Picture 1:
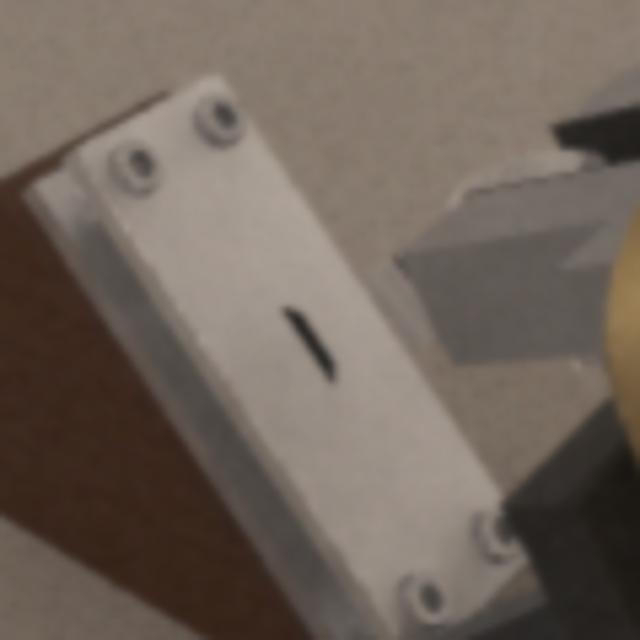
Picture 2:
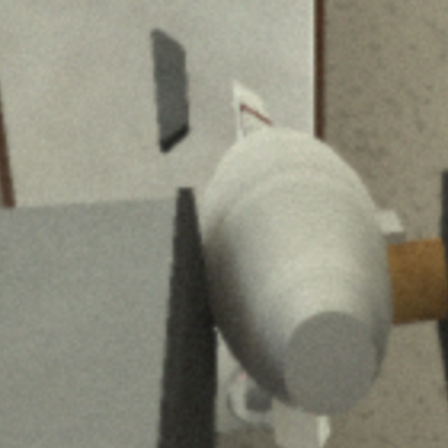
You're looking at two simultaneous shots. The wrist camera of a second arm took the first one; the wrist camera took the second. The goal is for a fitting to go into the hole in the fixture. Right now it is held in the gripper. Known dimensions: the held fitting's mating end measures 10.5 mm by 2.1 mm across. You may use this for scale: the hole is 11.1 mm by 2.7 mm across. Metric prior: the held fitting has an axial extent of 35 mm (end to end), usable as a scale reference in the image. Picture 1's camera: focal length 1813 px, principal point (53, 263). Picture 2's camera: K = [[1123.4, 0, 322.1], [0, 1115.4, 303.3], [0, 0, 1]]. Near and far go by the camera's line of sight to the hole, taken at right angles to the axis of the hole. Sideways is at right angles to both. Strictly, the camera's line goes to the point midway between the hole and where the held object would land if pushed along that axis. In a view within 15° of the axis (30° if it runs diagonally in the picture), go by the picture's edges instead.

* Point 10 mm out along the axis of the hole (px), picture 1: (365, 312)
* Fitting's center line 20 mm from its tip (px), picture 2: (288, 246)
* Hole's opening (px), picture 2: (171, 92)
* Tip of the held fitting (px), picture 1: (389, 311)
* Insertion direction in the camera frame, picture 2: [-0.15, -0.49, 0.86]

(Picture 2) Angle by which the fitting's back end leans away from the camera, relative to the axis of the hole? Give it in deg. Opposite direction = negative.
-1
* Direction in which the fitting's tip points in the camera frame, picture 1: [-0.48, 0.40, 0.78]
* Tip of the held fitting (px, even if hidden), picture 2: (250, 139)
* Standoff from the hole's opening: 7.4 mm

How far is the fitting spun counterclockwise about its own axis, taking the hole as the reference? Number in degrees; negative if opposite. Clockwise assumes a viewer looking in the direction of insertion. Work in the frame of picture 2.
3

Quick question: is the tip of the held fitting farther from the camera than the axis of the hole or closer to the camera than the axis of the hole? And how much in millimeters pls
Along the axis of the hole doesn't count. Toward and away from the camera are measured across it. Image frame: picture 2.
2.5 mm farther

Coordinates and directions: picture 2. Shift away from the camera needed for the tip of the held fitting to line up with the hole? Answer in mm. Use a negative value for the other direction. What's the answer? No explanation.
-2.5
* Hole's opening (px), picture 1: (312, 342)
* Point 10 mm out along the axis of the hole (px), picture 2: (176, 134)

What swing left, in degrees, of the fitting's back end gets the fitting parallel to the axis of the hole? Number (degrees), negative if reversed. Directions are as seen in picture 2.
1
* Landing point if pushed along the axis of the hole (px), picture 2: (241, 108)
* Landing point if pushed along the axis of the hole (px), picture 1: (350, 333)
